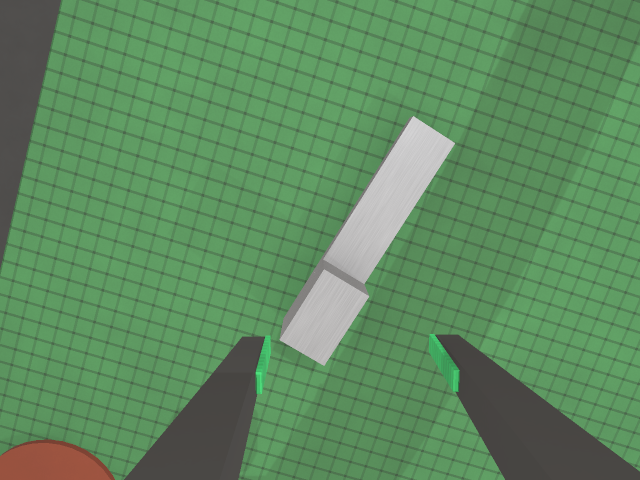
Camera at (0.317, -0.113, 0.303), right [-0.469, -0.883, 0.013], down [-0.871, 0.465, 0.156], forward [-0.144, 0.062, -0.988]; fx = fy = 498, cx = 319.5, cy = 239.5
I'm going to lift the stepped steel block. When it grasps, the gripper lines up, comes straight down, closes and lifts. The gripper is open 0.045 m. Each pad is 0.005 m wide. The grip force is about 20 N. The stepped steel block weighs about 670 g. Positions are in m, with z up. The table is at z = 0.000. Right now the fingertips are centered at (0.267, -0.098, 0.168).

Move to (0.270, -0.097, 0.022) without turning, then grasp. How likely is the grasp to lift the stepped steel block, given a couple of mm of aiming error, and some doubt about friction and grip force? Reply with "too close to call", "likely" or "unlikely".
unlikely
